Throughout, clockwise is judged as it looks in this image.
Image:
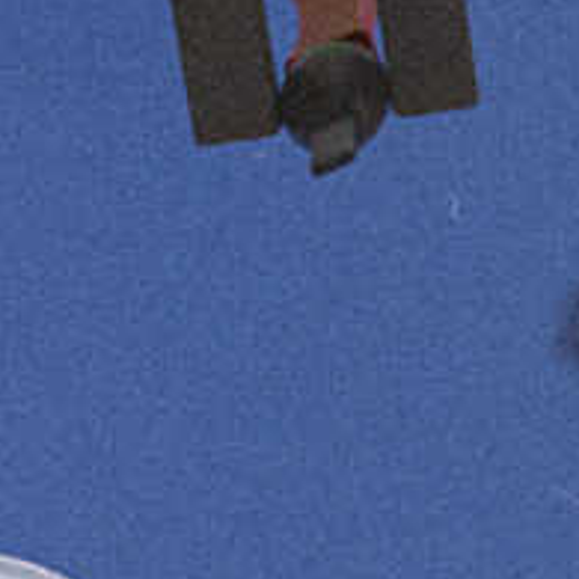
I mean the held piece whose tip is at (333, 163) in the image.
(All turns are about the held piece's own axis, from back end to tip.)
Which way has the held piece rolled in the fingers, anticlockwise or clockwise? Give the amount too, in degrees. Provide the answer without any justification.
anticlockwise, 16 deg
